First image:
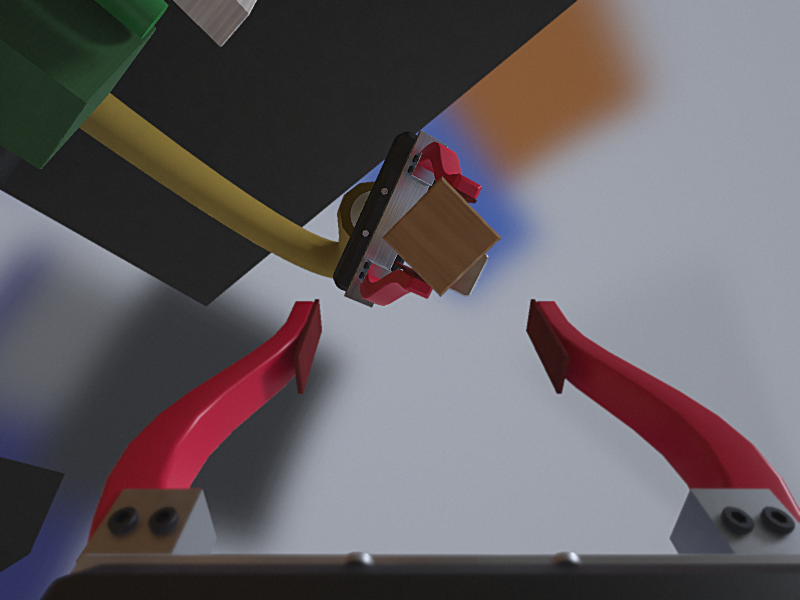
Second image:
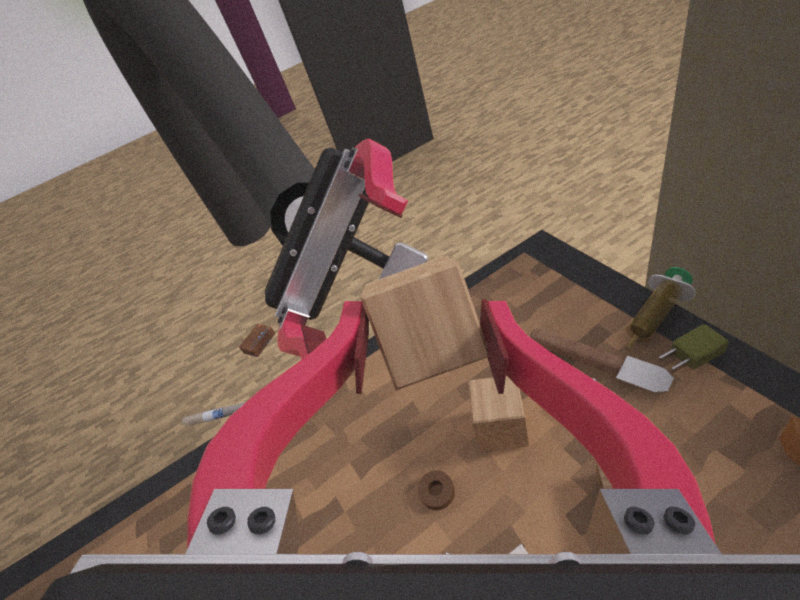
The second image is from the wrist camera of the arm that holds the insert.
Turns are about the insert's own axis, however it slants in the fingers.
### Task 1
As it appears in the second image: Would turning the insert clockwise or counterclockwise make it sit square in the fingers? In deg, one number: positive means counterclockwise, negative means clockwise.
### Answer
-20
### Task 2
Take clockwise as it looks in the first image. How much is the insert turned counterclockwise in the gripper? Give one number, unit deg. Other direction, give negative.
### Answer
-20
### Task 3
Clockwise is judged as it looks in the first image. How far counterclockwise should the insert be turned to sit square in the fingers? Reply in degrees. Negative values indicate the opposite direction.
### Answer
20
